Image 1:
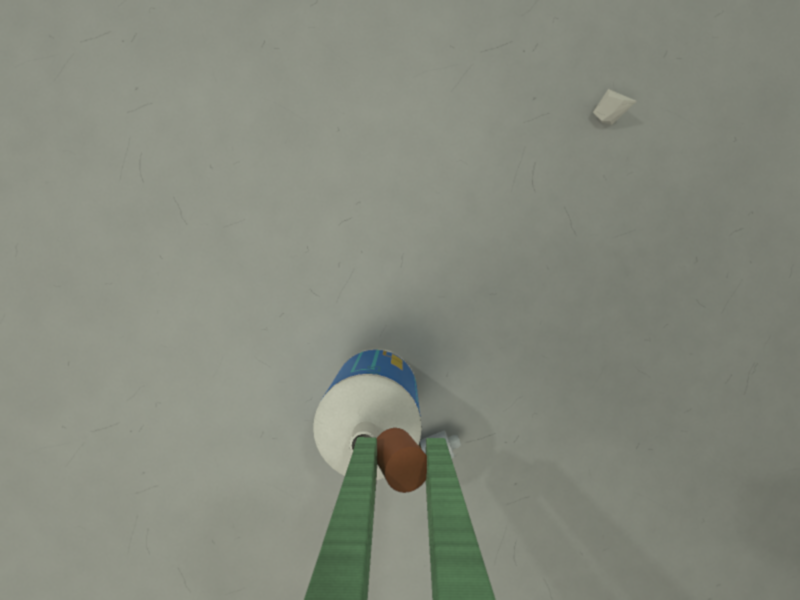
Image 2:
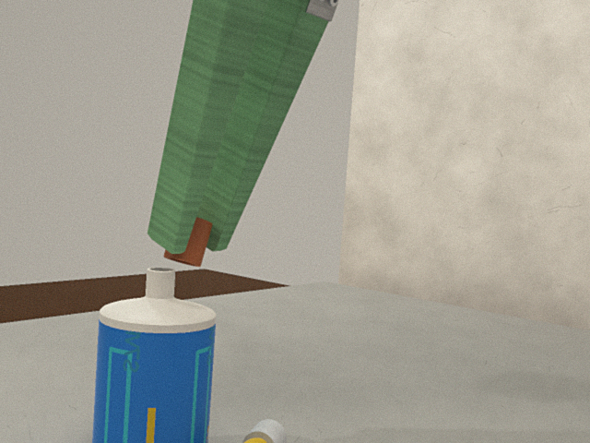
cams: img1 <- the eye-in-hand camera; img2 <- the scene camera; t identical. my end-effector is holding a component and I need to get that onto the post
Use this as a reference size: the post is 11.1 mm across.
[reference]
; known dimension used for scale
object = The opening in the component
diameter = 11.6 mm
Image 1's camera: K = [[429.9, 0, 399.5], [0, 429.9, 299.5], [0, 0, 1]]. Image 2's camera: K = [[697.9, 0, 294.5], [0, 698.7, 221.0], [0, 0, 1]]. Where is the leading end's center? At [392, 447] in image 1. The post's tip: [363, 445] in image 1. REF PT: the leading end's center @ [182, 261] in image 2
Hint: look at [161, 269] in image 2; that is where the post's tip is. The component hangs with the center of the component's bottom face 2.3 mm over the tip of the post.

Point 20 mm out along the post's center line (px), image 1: [358, 470]
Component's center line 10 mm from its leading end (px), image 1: [400, 459]
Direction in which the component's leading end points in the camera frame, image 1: [-0.29, -0.07, 0.95]
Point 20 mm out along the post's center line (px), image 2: [164, 219]
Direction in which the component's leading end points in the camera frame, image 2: [-0.25, 0.95, -0.17]
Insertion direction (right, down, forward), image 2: [-0.07, 1.00, 0.07]
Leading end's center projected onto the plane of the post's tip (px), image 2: [181, 267]
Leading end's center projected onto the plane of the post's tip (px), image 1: [393, 445]
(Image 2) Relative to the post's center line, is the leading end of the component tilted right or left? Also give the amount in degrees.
12° left
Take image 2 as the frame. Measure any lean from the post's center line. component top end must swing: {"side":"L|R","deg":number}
{"side":"L","deg":12}
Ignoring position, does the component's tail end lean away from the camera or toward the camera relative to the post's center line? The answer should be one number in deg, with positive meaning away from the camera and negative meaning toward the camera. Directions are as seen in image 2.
12
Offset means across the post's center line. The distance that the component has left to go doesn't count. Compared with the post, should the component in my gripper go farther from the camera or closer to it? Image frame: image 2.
It should go closer to the camera.
